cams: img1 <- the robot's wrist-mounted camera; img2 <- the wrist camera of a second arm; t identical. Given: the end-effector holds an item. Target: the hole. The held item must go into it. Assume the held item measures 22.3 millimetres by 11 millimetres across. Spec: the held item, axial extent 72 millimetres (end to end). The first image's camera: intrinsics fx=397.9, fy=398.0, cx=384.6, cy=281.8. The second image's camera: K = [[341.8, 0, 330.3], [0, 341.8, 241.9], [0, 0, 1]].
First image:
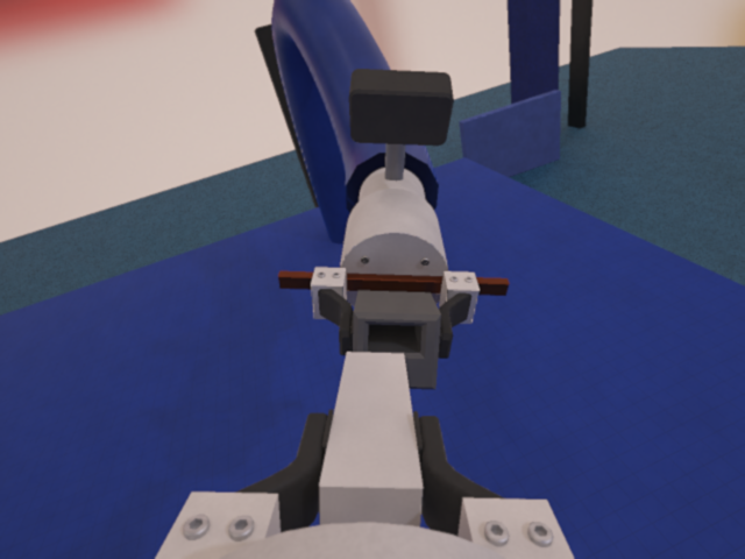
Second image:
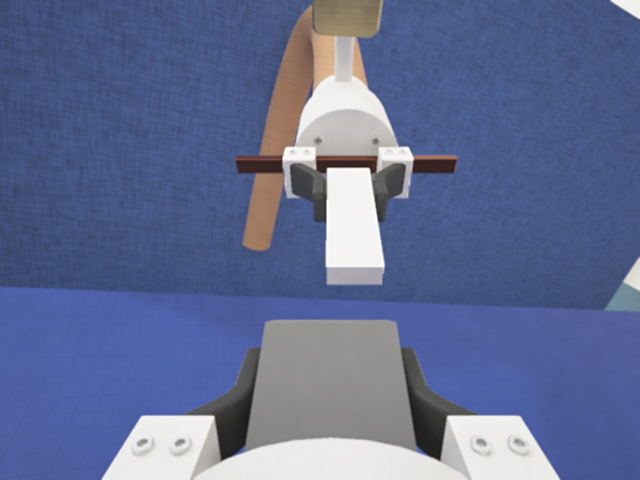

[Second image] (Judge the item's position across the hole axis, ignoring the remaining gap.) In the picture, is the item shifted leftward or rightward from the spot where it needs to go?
It's shifted rightward.

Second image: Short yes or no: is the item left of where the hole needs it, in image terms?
No
